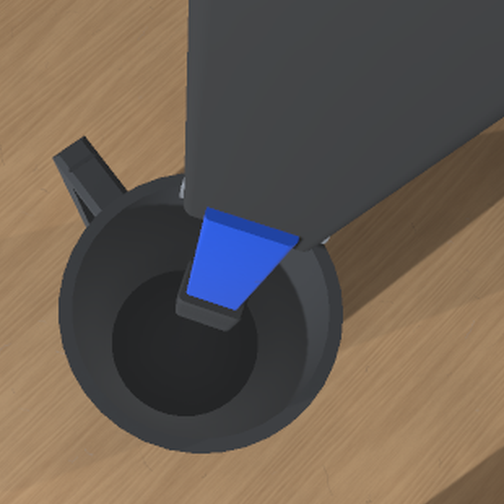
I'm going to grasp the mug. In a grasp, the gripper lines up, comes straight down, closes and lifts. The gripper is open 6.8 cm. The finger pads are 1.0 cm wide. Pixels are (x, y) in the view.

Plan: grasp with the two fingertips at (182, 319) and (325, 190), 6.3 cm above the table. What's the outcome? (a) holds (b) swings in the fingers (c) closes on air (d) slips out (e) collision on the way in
a
